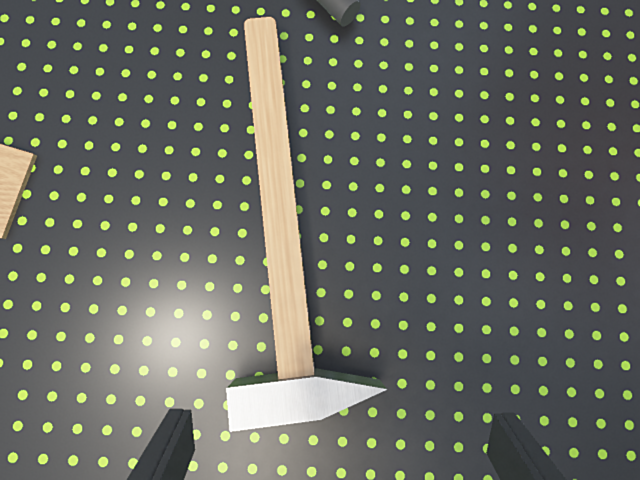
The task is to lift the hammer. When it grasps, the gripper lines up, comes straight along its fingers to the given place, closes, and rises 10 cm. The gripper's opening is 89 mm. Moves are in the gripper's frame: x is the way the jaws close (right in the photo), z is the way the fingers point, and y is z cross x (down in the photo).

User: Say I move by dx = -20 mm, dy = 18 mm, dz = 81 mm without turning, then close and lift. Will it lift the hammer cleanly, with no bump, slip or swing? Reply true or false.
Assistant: true

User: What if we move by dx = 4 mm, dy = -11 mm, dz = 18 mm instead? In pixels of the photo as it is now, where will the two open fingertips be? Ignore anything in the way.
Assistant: [220, 360] and [482, 364]

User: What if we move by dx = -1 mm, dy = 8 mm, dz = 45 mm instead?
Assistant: [227, 360] and [436, 363]
